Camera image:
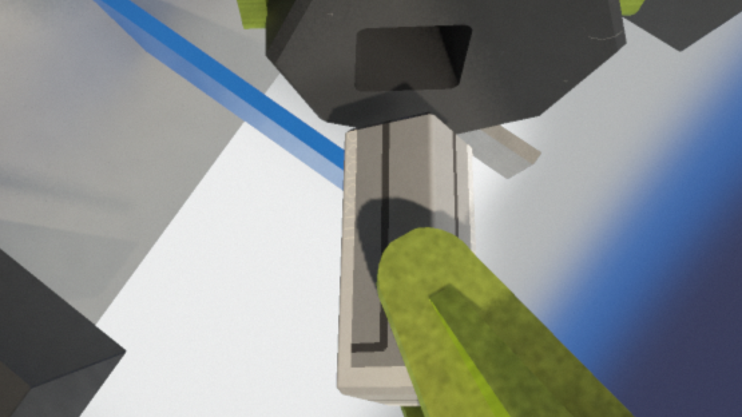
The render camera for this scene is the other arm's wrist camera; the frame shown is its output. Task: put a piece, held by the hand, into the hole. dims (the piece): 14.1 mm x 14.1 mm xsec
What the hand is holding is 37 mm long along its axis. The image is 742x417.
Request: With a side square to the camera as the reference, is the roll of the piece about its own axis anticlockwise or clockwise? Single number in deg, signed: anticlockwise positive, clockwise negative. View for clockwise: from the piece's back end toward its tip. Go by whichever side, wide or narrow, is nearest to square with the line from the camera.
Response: 27
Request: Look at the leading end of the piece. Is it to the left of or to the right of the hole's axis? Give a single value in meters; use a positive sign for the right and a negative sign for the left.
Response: -0.001
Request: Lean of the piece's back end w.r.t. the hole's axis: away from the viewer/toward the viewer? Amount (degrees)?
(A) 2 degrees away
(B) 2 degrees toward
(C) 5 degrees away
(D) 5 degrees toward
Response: C
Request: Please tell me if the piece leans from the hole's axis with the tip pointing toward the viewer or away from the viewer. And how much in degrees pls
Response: 5 degrees toward
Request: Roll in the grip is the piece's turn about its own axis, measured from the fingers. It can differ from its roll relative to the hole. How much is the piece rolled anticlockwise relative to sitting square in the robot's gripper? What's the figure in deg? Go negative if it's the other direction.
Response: 32
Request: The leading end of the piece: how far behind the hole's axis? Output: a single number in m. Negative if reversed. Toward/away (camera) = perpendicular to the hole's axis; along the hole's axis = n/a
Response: 0.008
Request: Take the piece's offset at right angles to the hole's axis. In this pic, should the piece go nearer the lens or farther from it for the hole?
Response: Nearer
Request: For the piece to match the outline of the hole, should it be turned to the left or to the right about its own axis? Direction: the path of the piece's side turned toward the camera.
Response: Right
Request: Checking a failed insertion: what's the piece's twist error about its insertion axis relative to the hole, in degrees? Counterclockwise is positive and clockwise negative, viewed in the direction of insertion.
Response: 32°
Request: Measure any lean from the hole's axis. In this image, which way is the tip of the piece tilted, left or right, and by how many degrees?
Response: Right, 5 degrees
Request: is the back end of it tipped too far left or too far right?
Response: left
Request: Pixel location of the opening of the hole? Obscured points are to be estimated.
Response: [410, 60]
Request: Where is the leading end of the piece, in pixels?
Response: [409, 136]
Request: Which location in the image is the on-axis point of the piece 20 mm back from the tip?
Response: [409, 271]
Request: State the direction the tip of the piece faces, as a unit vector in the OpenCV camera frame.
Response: [0.06, -0.91, 0.41]
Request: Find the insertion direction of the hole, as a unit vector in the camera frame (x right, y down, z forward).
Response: [0.00, -0.86, 0.51]
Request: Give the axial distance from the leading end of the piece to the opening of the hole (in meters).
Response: 0.008
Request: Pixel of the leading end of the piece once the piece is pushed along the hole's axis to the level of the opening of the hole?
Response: [404, 91]
